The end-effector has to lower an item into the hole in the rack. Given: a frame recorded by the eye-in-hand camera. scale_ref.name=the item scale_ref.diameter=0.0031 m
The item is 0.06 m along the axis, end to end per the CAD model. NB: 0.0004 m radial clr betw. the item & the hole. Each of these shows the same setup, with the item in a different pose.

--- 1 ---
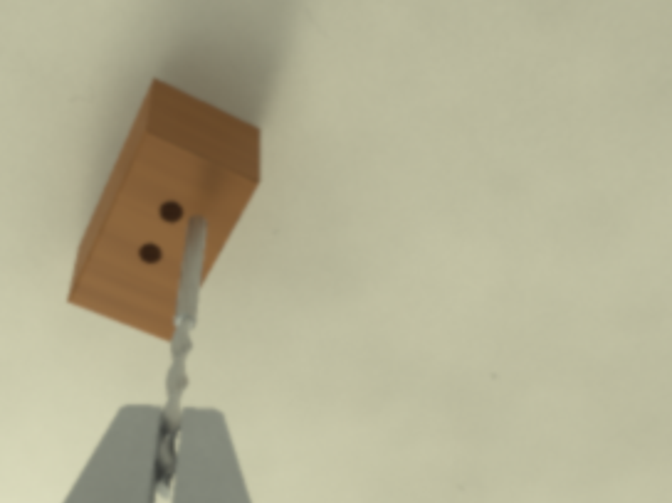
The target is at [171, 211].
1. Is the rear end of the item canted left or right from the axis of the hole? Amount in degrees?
2° left
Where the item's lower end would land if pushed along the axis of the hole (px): [198, 214]
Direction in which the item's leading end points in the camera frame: [0.03, -0.71, 0.70]

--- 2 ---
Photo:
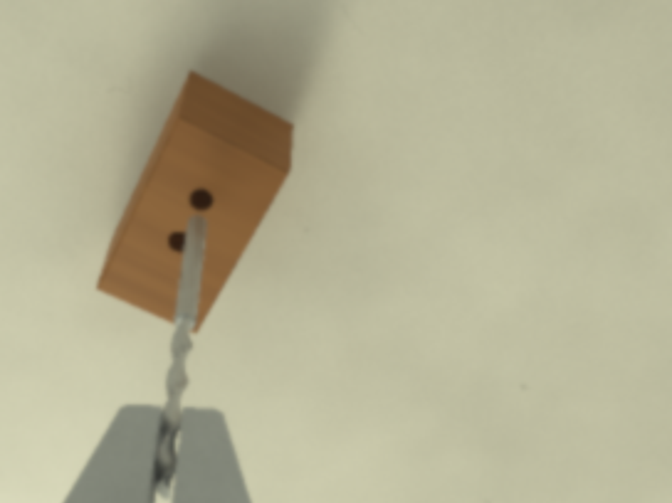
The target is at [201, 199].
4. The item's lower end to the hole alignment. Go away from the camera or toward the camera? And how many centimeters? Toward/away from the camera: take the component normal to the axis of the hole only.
0.12 cm toward
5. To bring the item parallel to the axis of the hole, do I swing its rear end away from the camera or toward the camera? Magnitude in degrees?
2° toward
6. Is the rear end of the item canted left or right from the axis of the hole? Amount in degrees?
2° right
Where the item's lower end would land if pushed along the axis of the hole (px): [200, 206]
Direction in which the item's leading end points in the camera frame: [0.03, -0.71, 0.70]

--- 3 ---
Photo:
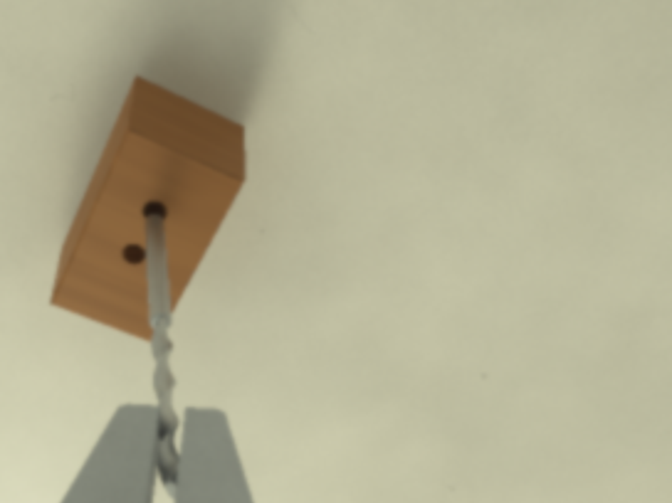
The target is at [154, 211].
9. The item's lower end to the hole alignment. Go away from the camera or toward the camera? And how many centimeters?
0.17 cm toward
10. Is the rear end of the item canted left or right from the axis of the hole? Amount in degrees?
5° right
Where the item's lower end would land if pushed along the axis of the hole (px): [154, 221]
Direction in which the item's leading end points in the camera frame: [-0.10, -0.71, 0.69]

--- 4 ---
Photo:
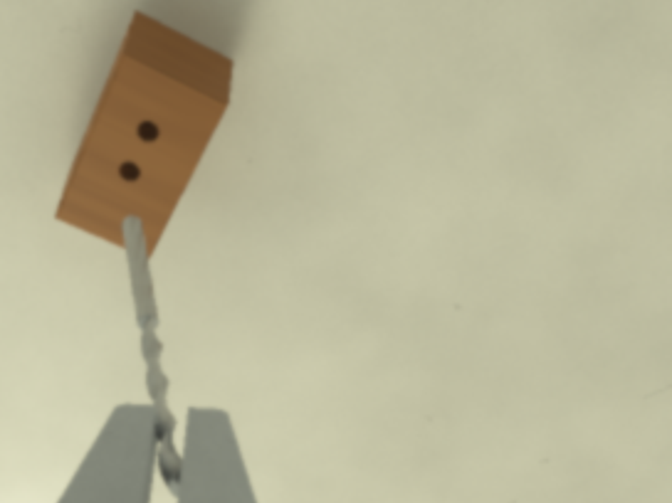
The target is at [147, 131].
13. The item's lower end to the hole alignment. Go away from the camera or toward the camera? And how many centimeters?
0.19 cm toward
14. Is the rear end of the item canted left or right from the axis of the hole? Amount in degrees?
11° right
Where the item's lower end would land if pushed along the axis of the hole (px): [149, 142]
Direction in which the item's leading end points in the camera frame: [-0.17, -0.71, 0.69]

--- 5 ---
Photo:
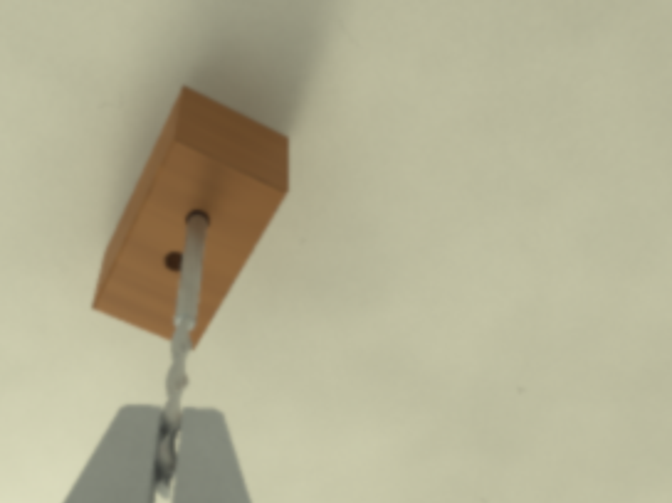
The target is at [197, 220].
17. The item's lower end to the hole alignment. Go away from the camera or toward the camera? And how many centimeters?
0.00 cm
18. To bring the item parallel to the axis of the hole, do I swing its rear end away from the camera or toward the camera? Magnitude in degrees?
0°
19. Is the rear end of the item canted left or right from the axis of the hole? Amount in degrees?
0°
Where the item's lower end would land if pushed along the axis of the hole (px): [197, 220]
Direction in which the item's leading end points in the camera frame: [0.03, -0.71, 0.70]

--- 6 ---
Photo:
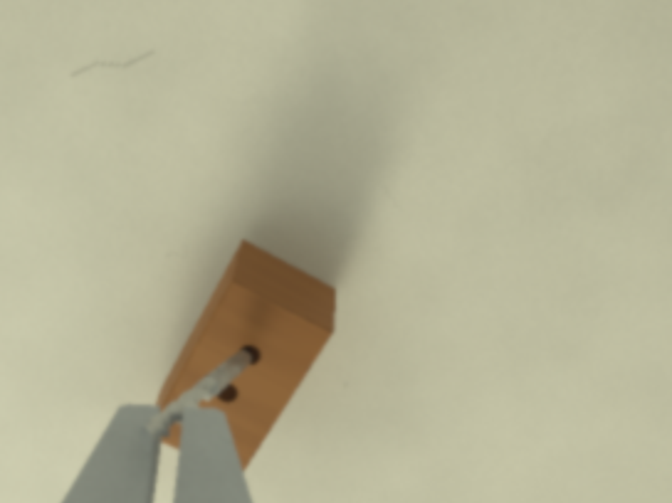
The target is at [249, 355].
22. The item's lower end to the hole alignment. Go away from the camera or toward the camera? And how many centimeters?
0.04 cm away
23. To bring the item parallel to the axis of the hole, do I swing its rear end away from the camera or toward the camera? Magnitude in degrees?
17° away
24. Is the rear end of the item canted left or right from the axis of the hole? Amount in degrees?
9° left
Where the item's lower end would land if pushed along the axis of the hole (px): [244, 352]
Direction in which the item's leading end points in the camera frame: [0.18, -0.28, 0.95]

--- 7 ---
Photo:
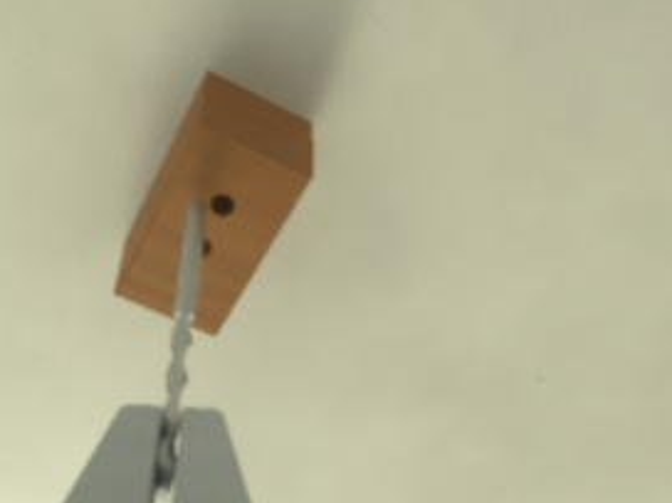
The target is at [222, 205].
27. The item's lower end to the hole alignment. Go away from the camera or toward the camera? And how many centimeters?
0.07 cm away
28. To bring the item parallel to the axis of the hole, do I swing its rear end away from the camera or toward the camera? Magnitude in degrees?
4° toward
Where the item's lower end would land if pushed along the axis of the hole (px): [198, 198]
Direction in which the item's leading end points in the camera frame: [0.03, -0.76, 0.65]

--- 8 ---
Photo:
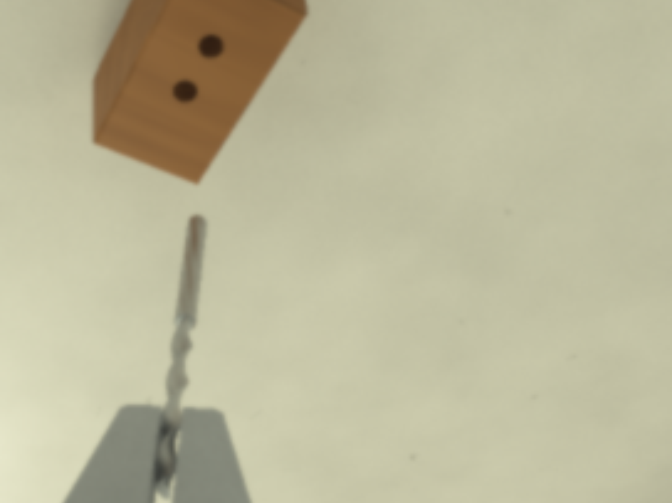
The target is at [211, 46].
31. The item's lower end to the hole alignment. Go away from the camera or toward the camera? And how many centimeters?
2.01 cm toward
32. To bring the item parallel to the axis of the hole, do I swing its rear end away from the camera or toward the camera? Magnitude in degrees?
11° away
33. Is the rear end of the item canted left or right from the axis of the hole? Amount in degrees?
6° left
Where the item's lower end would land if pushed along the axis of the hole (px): [193, 157]
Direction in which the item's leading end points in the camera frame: [0.03, -0.71, 0.70]
